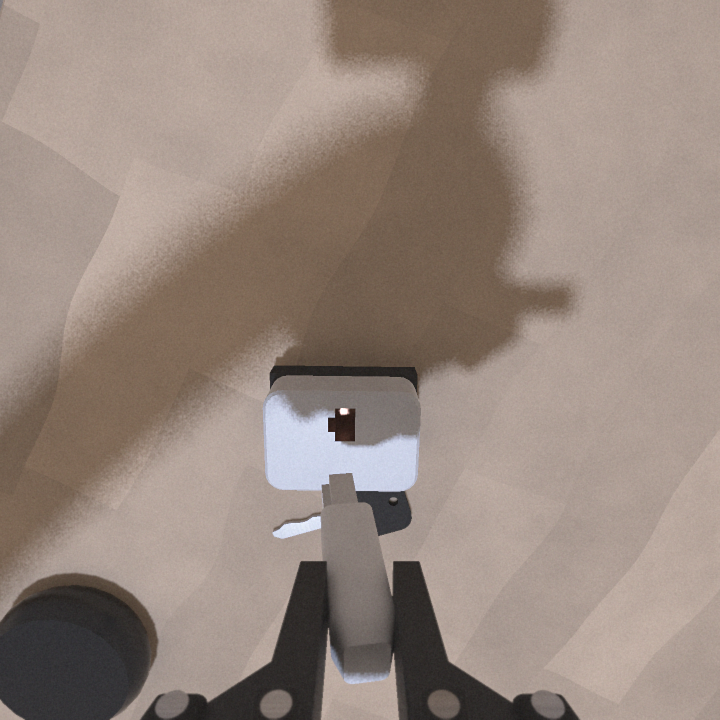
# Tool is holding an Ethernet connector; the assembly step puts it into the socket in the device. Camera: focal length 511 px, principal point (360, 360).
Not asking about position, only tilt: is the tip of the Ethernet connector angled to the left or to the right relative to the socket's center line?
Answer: left
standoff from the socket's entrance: 27.5 mm
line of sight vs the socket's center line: 23 degrees
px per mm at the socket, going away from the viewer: 2.8
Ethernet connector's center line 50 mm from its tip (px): (365, 650)
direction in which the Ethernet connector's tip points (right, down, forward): [-0.13, -0.41, 0.90]
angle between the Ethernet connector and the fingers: 12 degrees
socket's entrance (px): (344, 425)
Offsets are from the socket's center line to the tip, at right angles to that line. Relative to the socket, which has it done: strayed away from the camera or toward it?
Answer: away
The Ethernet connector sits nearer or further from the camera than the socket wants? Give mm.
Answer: Further, 8.5 mm.
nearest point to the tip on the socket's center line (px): (342, 462)
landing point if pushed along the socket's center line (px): (343, 448)
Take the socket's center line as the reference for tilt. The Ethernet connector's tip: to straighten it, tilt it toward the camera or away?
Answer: Away, by 9°.
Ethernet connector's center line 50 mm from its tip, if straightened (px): (331, 621)
